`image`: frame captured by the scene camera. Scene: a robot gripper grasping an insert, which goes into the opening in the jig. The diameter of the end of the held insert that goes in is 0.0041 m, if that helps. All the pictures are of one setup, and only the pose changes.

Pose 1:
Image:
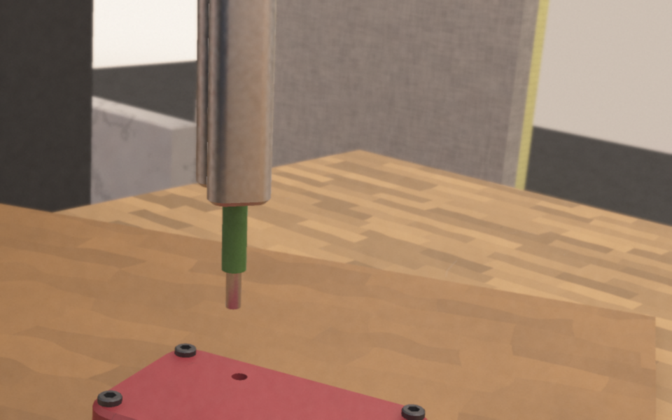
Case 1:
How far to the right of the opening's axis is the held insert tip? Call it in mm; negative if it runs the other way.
-2.7
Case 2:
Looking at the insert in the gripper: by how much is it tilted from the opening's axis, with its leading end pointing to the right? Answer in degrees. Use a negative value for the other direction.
2
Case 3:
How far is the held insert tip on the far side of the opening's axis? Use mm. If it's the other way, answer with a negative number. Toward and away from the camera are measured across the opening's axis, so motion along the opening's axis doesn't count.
-0.4
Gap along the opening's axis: 20.4 mm

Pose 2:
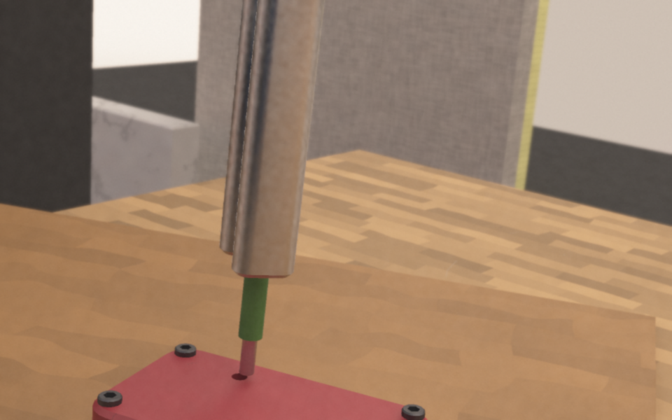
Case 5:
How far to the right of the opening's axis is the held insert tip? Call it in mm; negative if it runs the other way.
1.8
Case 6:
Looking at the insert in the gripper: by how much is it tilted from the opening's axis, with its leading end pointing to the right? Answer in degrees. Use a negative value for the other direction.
-2
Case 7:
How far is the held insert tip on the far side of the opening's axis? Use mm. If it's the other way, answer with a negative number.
-1.2
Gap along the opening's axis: 1.9 mm

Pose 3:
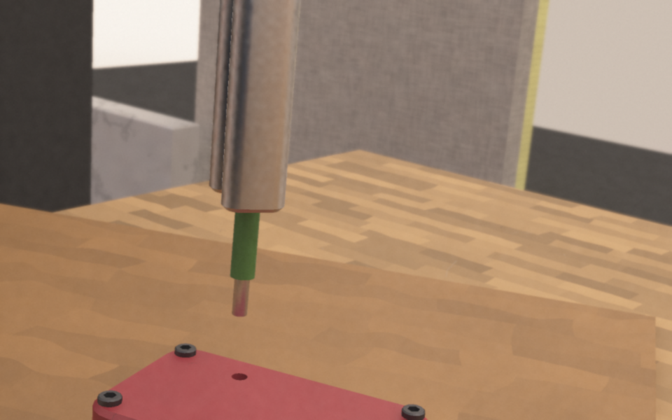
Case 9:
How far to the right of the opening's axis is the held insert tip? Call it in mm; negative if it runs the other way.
-1.0
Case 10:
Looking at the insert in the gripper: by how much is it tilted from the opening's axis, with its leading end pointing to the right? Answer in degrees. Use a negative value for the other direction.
-1
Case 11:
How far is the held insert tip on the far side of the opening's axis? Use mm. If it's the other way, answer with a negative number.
-1.3
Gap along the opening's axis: 18.8 mm

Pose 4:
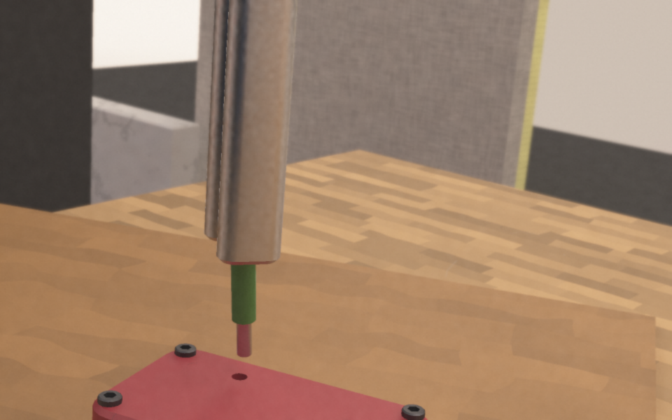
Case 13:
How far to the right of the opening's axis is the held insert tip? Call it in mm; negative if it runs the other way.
0.9
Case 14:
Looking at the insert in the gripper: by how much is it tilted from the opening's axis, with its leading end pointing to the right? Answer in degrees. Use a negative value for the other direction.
4
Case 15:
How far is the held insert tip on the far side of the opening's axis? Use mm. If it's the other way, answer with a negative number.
-0.4
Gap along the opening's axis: 7.0 mm

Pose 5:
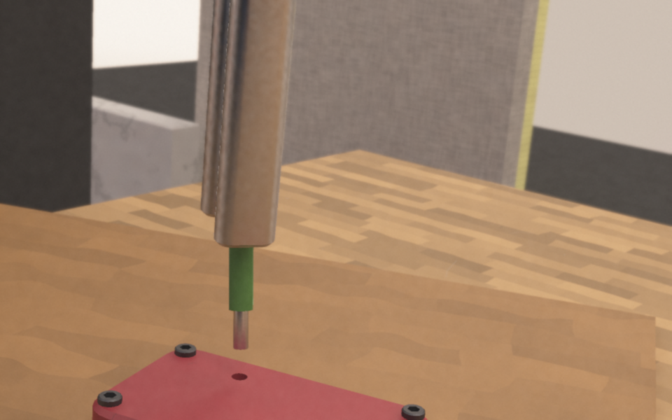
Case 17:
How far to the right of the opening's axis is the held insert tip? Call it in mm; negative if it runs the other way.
-0.1
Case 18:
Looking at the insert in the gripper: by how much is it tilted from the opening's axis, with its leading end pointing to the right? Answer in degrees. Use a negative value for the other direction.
3
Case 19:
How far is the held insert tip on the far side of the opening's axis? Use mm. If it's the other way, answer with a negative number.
0.0
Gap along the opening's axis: 8.4 mm

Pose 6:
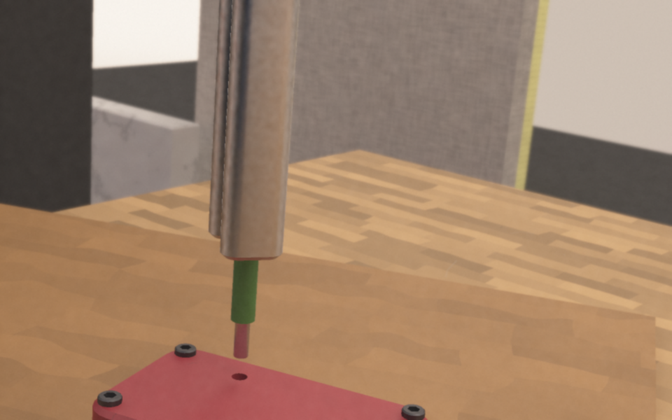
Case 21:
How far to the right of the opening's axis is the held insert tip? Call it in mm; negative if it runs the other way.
0.0
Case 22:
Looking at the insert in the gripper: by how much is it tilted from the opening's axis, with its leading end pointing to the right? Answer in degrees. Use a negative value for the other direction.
0
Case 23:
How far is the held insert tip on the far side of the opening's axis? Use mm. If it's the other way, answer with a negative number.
0.0
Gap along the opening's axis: 6.2 mm
